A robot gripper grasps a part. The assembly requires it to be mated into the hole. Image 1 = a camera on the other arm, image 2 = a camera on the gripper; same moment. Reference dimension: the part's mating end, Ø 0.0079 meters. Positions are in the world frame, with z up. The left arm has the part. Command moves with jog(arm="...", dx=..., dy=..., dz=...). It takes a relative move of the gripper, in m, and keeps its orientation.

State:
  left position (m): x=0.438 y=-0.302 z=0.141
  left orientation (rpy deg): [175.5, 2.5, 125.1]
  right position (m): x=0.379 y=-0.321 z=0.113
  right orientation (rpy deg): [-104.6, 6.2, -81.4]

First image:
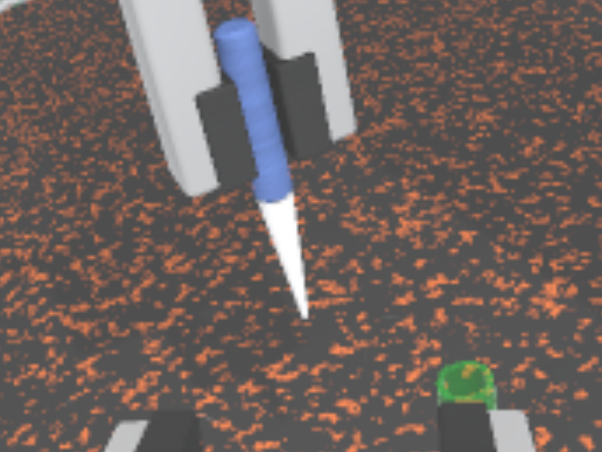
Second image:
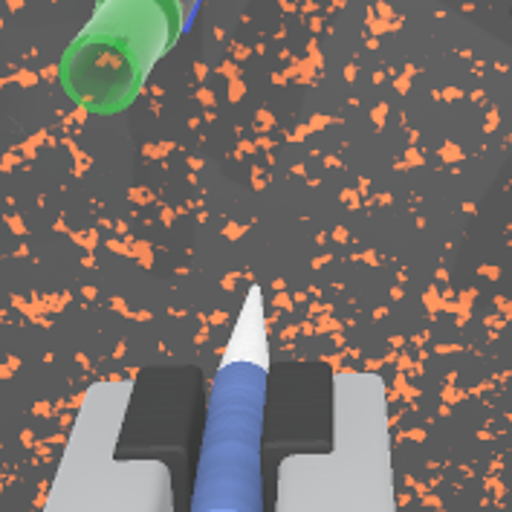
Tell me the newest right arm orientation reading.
[-104.6, 6.2, -81.4]
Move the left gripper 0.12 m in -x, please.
jog(arm="left", dx=-0.120, dy=0.000, dz=0.000)
